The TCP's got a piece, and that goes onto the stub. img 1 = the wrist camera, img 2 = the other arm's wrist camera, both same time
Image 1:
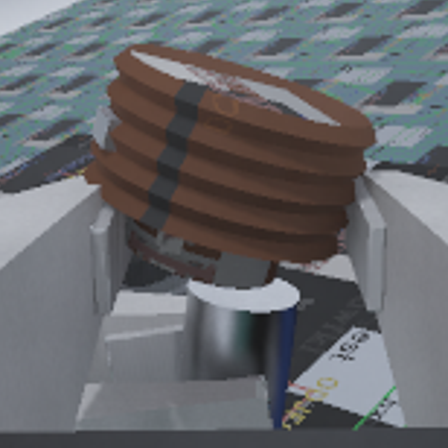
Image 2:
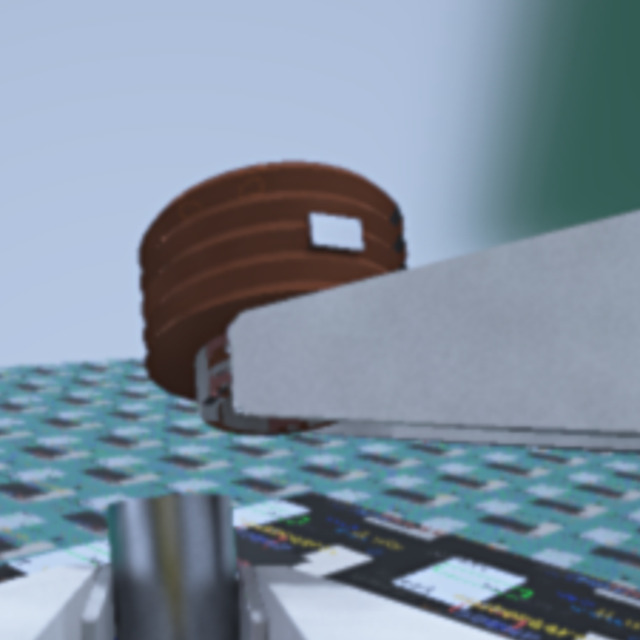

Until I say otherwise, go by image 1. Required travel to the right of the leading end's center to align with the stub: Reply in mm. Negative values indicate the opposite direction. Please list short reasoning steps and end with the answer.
Leading end at (198, 253), stub at (244, 289)
Gap along the axis ≈ 12.5 mm
Pushed straight on, it lands at (191, 324)
Its miss has a component of 48.4 px to the left
Scale that way ≈ 5.64 px/mm
Offset = 48.4 / 5.64 = 8.6 mm
So: 8.6

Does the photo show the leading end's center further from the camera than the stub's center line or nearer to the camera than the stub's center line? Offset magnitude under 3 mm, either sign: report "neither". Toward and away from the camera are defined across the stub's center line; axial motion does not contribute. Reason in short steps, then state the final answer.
Image 1: leading end at (198, 253), stub at (244, 289)
Image 2: leading end at (282, 407), stub at (169, 501)
Let g be the gap along the axis, d the offset away from image 1's camera, and s the offset to the right in image 1
s ≈ -8.6 mm
In image 1 it looks 4.8 mm out along the axis: 0.94 g + 0.35 d + 0.01 s = 4.8
In image 2 it looks 18.9 mm across the axis (right is positive): -1.0 d + 0.06 s = 18.9
Solving: g = 12.4 mm, d = -19.4 mm
So: nearer
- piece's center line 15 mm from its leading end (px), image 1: (225, 168)
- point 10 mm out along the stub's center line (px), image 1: (250, 238)
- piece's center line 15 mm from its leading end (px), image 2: (275, 319)
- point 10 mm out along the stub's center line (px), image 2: (164, 441)
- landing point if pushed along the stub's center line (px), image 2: (288, 487)
